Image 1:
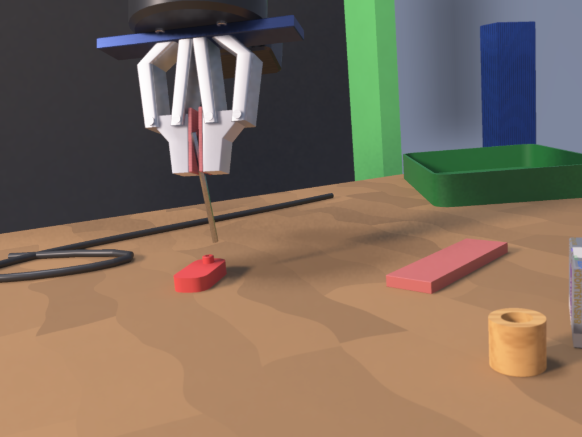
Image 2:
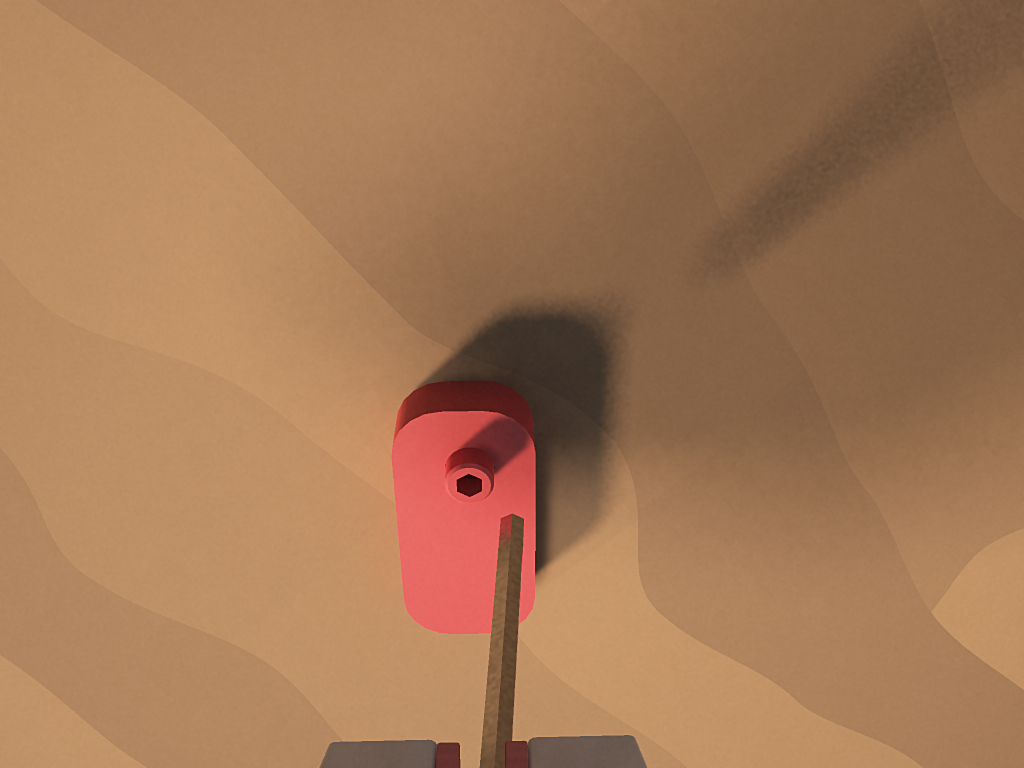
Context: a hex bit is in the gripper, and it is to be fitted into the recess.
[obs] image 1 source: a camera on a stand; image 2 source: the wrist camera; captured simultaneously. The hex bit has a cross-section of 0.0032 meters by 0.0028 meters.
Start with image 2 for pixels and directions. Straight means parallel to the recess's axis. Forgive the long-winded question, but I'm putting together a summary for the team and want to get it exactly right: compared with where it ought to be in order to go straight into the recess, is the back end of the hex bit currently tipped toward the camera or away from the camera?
Away

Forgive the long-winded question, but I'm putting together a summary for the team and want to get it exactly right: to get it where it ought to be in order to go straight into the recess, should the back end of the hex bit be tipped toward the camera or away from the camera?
Toward

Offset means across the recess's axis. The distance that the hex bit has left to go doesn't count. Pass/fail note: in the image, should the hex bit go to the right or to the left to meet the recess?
To the left

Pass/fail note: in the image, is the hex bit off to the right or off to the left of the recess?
Off to the right

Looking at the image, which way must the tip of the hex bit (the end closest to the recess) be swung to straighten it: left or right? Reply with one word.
left
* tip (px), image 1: [215, 242]
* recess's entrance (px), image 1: [208, 255]
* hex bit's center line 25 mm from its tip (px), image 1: [206, 196]
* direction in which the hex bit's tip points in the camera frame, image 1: [0.16, 0.96, 0.23]
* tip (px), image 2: [512, 522]
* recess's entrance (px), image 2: [469, 485]
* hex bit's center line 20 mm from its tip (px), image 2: [503, 655]
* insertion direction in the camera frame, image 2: [-0.02, -0.51, 0.86]
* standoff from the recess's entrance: 7.4 mm
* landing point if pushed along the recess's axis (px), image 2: [511, 485]
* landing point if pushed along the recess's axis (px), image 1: [217, 255]
